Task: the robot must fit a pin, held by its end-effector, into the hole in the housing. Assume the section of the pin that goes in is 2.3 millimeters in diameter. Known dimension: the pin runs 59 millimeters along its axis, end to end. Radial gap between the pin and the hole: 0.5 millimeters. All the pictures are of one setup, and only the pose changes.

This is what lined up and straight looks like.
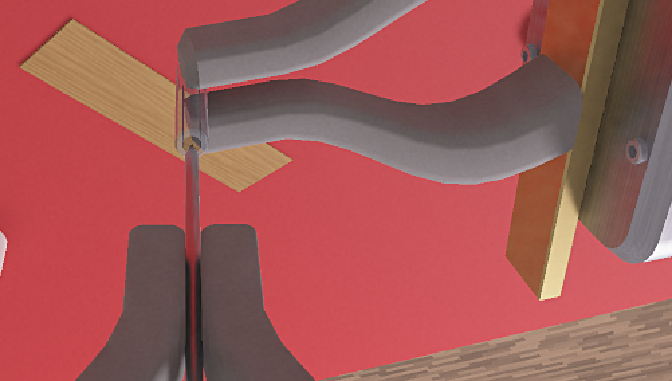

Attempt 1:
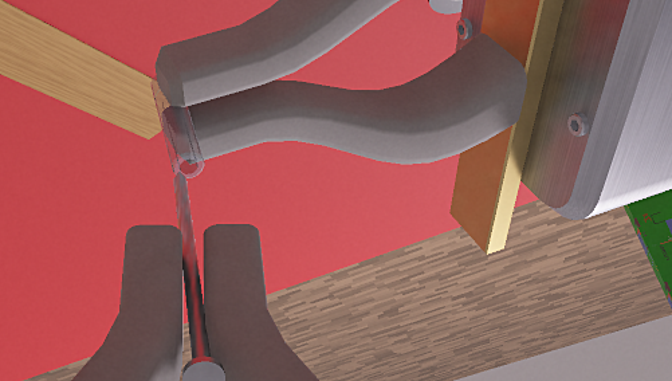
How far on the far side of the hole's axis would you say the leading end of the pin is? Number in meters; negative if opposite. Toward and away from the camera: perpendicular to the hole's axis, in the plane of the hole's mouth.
-0.002
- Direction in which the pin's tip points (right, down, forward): [-0.06, -0.50, 0.86]

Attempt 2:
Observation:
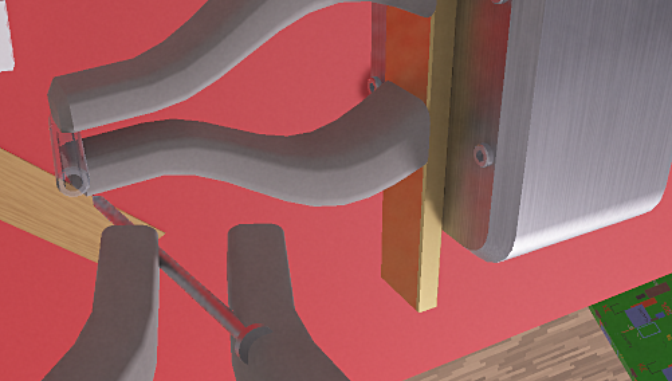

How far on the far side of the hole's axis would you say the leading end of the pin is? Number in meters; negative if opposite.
0.002
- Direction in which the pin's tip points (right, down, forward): [-0.42, -0.37, 0.83]

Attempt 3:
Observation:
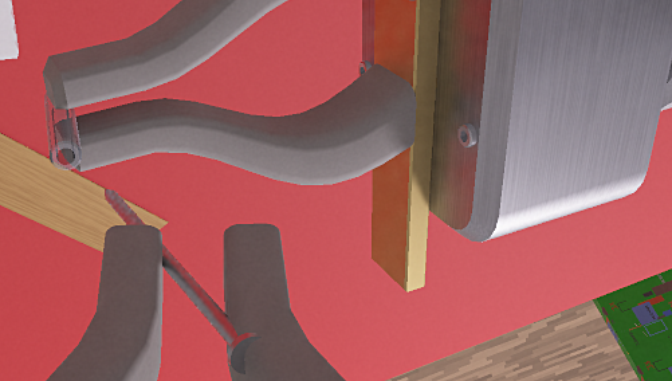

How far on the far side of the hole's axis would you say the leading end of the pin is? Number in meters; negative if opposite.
0.003
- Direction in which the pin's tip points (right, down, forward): [-0.37, -0.40, 0.84]

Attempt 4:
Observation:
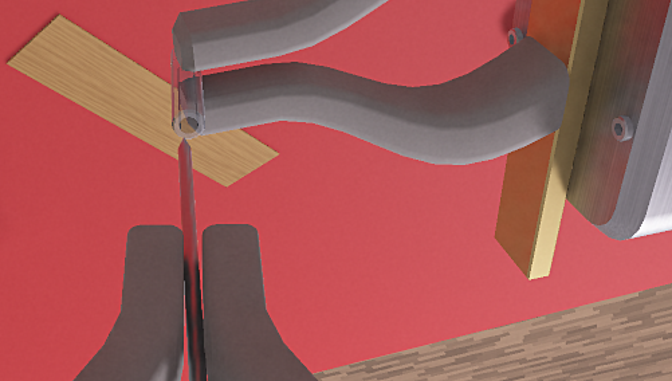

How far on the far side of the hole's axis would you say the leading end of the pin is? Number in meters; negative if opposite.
0.000
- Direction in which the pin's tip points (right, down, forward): [-0.04, -0.67, 0.74]

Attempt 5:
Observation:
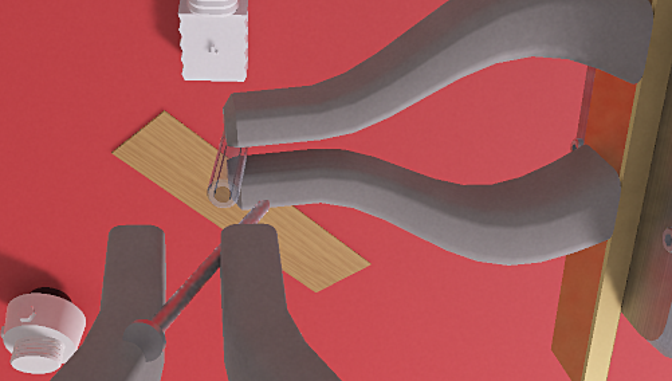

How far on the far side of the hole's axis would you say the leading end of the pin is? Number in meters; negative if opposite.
-0.003
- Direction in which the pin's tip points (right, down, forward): [0.32, -0.35, 0.88]

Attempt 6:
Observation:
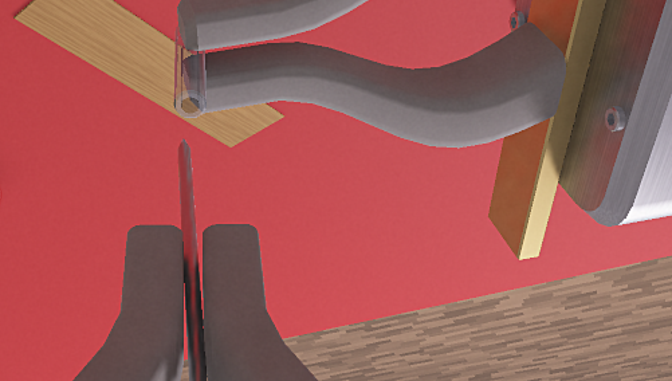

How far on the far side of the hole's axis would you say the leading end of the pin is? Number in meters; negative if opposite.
0.000
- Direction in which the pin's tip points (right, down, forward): [-0.04, -0.67, 0.74]

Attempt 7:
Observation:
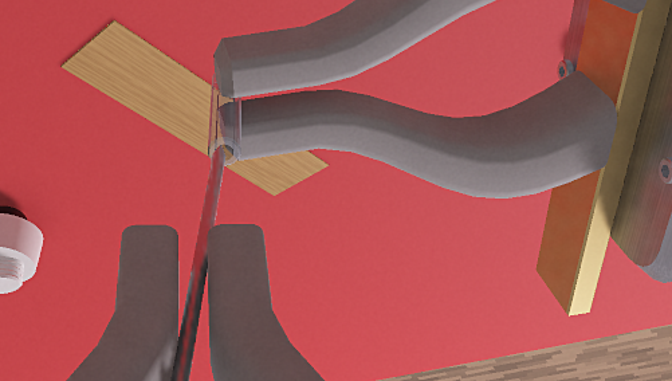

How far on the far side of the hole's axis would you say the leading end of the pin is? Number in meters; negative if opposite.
-0.003
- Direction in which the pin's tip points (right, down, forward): [0.11, -0.64, 0.76]
